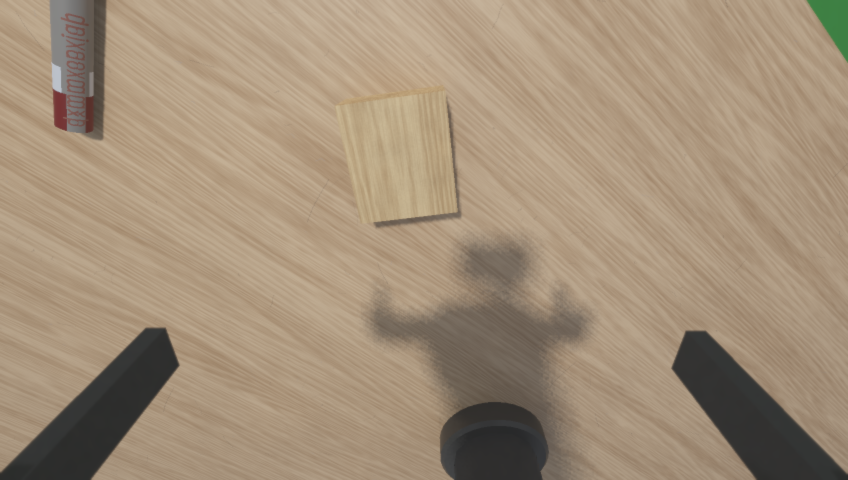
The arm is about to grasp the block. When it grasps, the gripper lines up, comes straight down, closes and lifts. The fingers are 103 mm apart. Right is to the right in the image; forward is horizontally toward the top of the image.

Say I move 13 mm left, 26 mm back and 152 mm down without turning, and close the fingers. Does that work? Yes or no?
Yes
